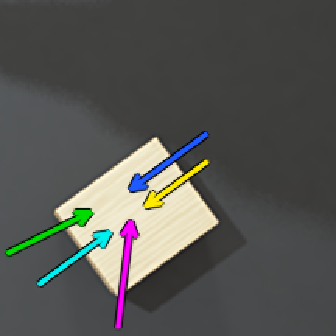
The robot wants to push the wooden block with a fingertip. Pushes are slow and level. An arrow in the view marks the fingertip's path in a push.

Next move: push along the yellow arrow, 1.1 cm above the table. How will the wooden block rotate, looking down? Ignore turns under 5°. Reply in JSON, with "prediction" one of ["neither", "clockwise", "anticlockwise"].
{"prediction": "neither"}

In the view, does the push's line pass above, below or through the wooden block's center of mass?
Through it

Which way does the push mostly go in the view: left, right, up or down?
left

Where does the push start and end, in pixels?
From [206, 162] to [146, 205]
